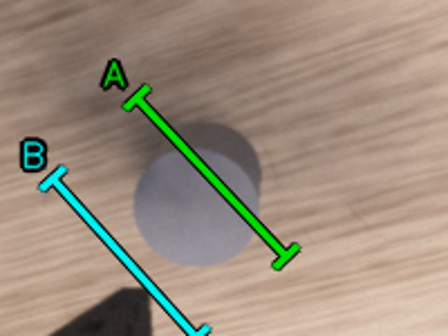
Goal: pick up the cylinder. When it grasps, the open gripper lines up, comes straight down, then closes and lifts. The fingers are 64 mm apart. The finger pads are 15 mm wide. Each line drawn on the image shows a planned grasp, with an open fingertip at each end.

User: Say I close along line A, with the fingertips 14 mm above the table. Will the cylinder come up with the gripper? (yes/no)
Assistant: yes
